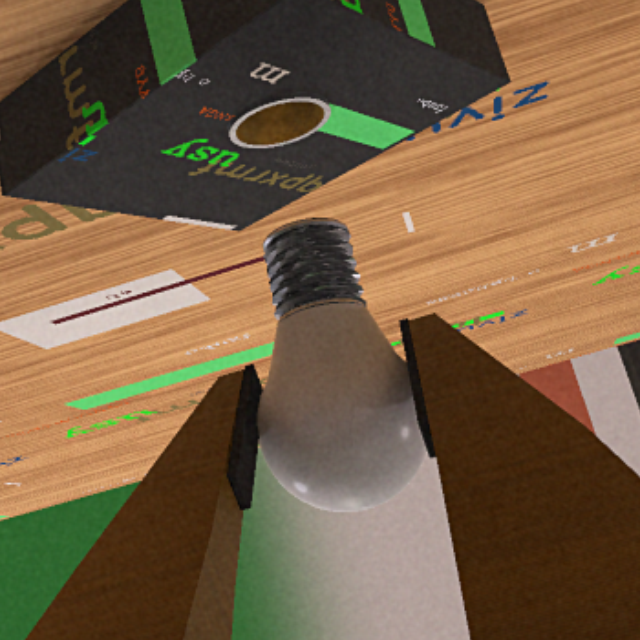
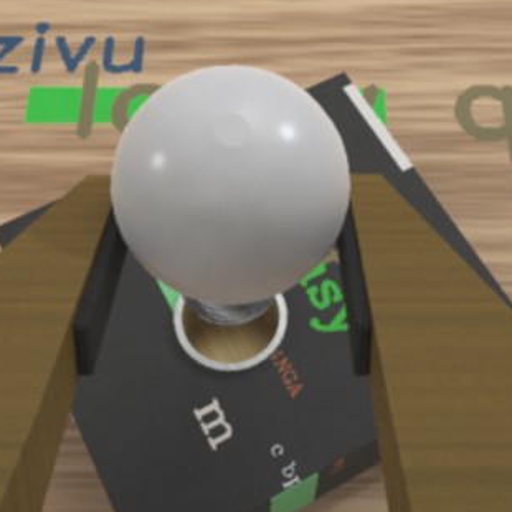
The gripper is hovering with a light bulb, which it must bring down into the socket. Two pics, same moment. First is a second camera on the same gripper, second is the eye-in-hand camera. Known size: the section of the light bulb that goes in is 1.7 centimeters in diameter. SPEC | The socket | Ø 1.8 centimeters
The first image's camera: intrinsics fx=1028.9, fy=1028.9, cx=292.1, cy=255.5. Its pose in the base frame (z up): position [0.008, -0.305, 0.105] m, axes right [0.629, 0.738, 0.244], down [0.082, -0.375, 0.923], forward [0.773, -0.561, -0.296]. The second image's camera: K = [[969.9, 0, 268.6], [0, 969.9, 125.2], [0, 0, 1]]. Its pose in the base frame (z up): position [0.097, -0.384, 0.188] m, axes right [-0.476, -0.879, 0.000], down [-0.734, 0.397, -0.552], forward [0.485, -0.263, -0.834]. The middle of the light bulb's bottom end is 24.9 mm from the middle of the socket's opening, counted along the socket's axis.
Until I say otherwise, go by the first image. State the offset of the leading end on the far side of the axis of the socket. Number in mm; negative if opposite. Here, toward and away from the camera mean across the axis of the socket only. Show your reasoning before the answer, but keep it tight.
The first image: leading end at (305, 236), socket at (280, 124)
The second image: leading end at (229, 276), socket at (230, 315)
Let g be the gap along the axis, d the offset away from the first image's camera, and s the offset to the right in the first image
s ≈ -1.0 mm
In the first image it looks 21.2 mm out along the axis: 0.91 g + 0.41 d = 21.2
In the second image it looks 6.2 mm out along the axis: 0.38 g + 0.9 d + 0.2 s = 6.2
Solving: g = 24.8 mm, d = -3.4 mm
So: -3.4

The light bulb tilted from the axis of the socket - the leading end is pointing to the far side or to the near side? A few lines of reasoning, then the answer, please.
If it were straight, the light bulb would be seen about 72° from end-on
It's seen about 66° from end-on
Its tail end leans 72 - 66 = 6° to the near side, so its leading end points to the far side
So: far side

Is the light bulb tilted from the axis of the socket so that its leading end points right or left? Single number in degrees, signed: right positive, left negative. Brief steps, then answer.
Leading end at (305, 236)
50 mm back along its center line: (360, 504)
If it were straight, that would be at (377, 503)
The difference has a component of 16.0 px left
At about 5.89 px/mm, that's 16.0 / 5.89 = 2.7 mm
Its tail end leans asin(2.7 / 50) = 3° that way, so its leading end points right
So: 3

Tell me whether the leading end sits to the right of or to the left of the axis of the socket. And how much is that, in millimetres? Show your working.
Leading end at (305, 236), socket at (280, 124)
Gap along the axis ≈ 24.9 mm
Pushed straight in, it lands at (273, 118)
Its miss has a component of 5.3 px left
Scale that way ≈ 5.13 px/mm
Offset = 5.3 / 5.13 = 1.0 mm
So: 1.0 mm left
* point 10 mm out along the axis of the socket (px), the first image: (292, 169)
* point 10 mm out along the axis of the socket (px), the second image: (228, 293)
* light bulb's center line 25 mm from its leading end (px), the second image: (230, 216)
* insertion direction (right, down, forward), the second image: [0.00, 0.55, 0.83]
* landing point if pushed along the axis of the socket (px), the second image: (233, 334)

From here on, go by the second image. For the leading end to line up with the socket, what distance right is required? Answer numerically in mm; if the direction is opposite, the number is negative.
-0.3

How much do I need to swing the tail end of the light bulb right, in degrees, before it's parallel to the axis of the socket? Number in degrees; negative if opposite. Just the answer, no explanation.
-2

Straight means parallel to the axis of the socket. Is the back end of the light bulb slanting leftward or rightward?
It slants rightward.
